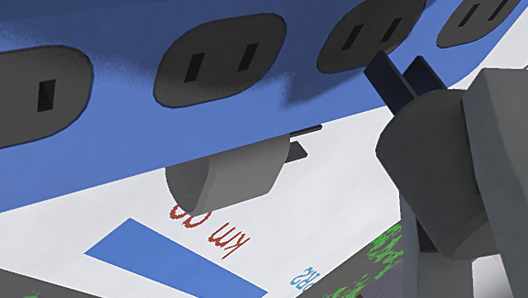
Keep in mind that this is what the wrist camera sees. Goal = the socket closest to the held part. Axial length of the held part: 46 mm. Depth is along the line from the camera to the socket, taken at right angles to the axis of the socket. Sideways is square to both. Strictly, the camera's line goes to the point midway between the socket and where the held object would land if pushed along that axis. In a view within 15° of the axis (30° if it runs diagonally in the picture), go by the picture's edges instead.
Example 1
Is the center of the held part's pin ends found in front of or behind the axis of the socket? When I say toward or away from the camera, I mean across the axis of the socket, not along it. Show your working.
Tip at (392, 62), socket at (372, 33)
Gap along the axis ≈ 9.6 mm
Pushed straight in, it lands at (367, 33)
Its miss has a component of 3.3 px toward the viewer
Scale that way ≈ 1.97 px/mm
Offset = 3.3 / 1.97 = 1.7 mm
So: in front

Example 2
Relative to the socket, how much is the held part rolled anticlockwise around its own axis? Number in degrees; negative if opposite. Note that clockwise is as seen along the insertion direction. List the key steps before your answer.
Across its tip, its midline runs from (383, 73) to (400, 51)
Matched to the socket, that would run from (385, 73) to (398, 51)
So it's rolled about 11° clockwise
So: -11

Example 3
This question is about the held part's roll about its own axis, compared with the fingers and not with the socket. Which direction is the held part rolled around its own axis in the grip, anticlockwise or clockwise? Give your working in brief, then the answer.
Across its tip, its midline runs from (383, 73) to (400, 51)
Square in the fingers, that would run from (389, 72) to (394, 52)
So it's rolled about 28° clockwise
So: clockwise

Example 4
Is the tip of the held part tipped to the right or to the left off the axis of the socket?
right

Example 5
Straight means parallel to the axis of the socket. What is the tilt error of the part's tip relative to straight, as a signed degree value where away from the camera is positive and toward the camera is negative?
+8°

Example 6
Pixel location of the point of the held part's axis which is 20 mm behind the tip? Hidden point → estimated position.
(440, 127)

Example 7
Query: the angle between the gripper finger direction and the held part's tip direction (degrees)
24°

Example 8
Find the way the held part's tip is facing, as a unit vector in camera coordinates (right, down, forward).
[-0.39, -0.78, 0.50]

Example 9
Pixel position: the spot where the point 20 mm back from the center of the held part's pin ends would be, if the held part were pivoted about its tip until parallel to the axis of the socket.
(447, 129)
